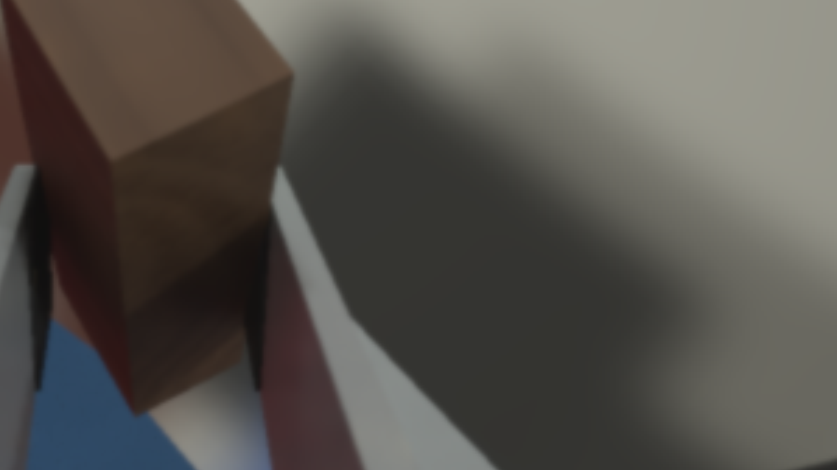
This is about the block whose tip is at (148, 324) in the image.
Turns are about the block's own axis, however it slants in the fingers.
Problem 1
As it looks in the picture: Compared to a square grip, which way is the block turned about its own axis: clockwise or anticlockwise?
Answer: Anticlockwise
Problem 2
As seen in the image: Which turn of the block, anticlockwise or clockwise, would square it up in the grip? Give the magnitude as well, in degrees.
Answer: 29 deg clockwise
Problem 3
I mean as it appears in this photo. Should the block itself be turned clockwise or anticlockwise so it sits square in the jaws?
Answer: Clockwise
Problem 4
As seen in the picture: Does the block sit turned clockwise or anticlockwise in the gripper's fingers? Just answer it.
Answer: Anticlockwise
